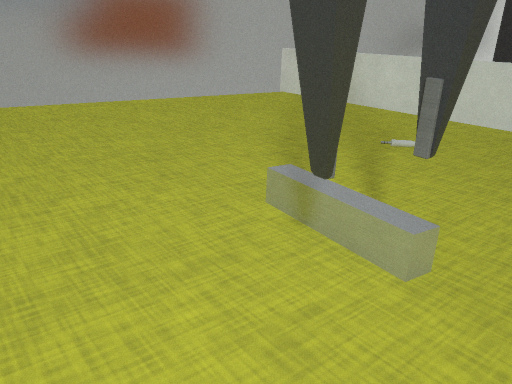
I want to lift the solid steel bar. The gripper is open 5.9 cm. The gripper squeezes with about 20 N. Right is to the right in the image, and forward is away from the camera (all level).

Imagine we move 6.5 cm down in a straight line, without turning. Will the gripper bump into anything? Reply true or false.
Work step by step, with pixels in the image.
Path of the gripper's tip: (377, 165) to (358, 297)
Height above the table: 7.9 cm to 1.3 cm
Nothing is in the way.
Answer: false
